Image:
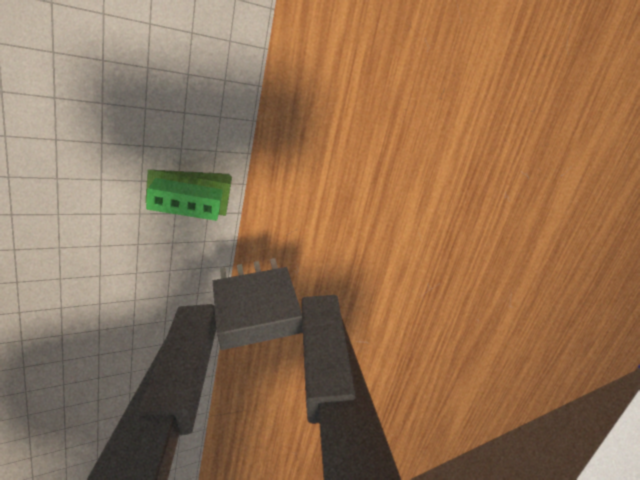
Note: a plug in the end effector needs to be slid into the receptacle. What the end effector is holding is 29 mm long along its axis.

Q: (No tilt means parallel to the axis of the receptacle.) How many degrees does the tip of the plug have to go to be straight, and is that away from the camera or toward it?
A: 4.8°, away from the camera

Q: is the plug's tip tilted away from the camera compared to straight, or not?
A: no

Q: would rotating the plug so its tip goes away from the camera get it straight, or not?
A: yes

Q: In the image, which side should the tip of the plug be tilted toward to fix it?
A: Right

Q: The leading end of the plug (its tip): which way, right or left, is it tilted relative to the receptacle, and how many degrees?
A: Left, 9.5°

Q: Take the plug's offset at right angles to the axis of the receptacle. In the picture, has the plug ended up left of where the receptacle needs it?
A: No

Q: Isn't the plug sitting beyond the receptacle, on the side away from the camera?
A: Yes

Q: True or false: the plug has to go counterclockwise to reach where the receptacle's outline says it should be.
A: False.

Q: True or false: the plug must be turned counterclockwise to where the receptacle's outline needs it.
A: False
